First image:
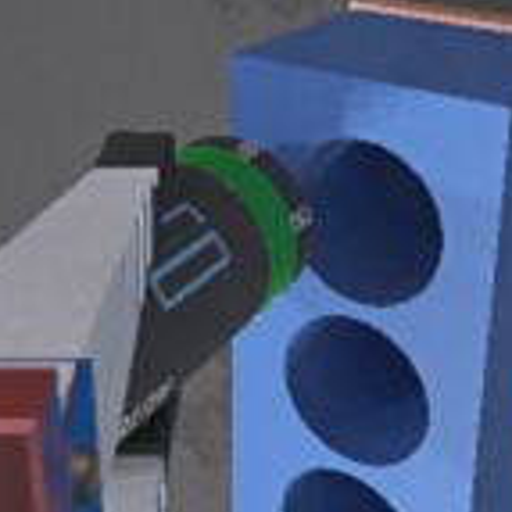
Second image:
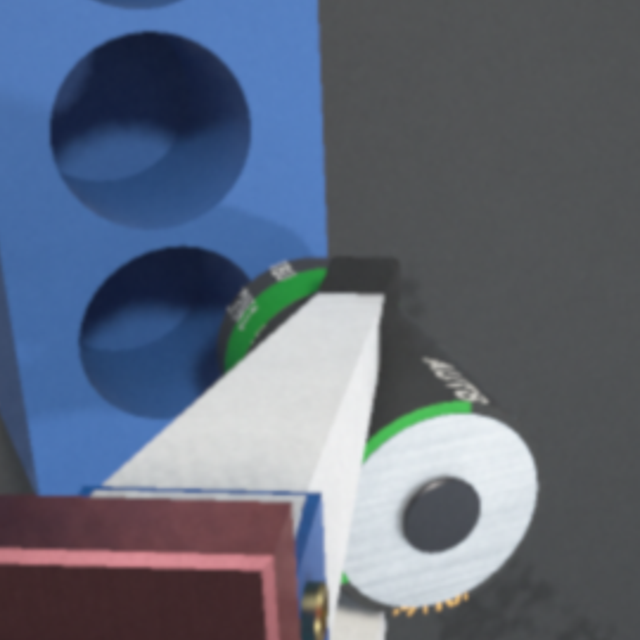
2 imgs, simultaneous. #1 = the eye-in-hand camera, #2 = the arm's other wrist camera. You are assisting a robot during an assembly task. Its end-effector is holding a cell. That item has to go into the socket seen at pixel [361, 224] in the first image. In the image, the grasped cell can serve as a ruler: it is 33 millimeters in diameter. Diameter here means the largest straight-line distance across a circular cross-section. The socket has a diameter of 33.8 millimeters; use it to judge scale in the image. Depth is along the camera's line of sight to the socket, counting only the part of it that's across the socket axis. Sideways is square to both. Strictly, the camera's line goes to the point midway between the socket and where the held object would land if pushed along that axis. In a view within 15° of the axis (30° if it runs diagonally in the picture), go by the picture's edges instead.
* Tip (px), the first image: [233, 218]
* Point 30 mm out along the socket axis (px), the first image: [271, 286]
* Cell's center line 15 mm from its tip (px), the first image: [191, 249]
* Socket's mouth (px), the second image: [175, 334]
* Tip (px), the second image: [306, 341]
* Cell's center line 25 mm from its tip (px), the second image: [352, 400]
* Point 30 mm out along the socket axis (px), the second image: [232, 400]
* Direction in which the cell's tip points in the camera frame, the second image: [-0.44, -0.36, 0.82]
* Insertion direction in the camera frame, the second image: [-0.54, -0.34, 0.77]
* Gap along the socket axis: 13.0 mm
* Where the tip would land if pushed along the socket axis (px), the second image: [279, 317]
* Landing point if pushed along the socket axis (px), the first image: [272, 196]

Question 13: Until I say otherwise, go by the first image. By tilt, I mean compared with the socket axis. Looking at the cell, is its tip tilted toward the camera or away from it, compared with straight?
away

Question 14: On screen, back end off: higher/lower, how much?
Lower, 4°

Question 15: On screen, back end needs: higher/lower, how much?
Higher, 4°

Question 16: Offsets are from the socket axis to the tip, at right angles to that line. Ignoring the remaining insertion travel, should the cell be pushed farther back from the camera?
No.

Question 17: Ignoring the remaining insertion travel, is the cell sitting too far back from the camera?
Yes.

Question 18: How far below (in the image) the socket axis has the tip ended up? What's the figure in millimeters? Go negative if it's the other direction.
-13.6

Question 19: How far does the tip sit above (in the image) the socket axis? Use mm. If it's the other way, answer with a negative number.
13.6

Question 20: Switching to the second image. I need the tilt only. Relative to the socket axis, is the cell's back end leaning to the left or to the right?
Left

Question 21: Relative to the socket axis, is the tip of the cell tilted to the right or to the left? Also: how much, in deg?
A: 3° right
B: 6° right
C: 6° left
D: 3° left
B
